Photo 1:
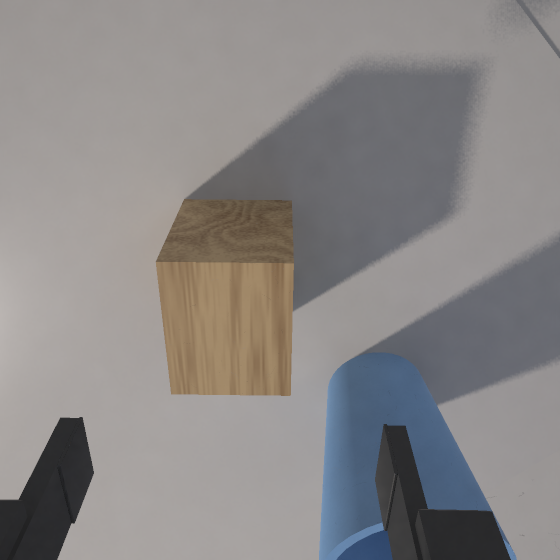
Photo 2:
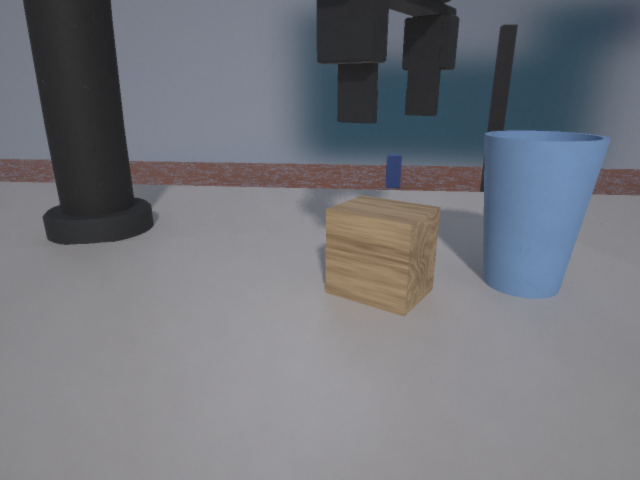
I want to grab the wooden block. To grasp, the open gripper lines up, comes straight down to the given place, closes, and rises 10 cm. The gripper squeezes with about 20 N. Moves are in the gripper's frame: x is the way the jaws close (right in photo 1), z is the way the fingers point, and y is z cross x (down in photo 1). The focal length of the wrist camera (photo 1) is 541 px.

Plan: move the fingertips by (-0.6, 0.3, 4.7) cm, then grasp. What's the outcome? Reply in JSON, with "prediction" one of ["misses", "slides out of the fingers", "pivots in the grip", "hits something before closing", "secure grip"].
{"prediction": "misses"}

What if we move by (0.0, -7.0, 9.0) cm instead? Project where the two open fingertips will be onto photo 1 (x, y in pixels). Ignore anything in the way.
(142, 94) and (362, 100)

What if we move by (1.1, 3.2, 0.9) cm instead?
(150, 502) and (398, 508)
